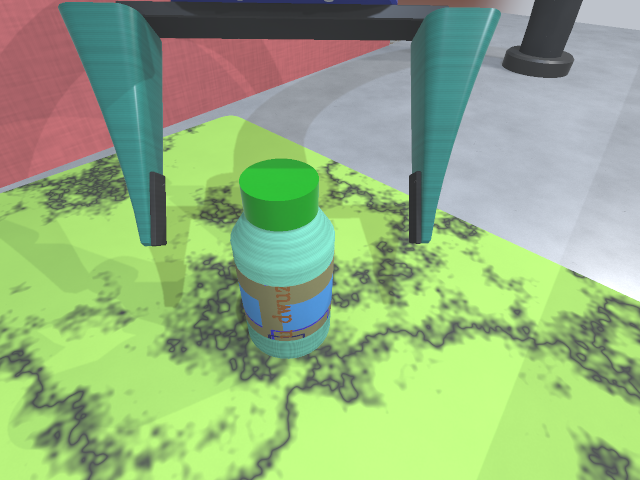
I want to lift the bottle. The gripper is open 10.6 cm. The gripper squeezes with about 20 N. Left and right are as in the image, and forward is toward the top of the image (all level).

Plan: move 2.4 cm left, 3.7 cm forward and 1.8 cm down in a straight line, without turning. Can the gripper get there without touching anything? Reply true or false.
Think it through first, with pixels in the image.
Path of the gripper's tip: [288, 244] to [249, 222]
Height above the table: 5.0 cm to 3.3 cm
Nothing is in the way.
Answer: true
